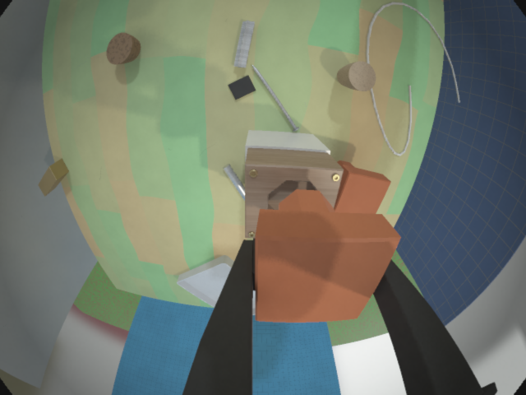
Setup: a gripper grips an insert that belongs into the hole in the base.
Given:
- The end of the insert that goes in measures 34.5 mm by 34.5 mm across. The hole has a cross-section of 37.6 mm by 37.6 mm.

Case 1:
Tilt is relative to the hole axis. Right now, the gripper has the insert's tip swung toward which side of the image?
Right
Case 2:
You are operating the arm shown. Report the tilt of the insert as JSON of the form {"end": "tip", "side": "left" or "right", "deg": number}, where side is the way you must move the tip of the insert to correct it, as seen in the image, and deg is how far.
{"end": "tip", "side": "left", "deg": 3}
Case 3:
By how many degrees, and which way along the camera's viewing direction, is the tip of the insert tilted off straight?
8° away from the camera
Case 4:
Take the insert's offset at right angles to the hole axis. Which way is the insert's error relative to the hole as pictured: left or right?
Right
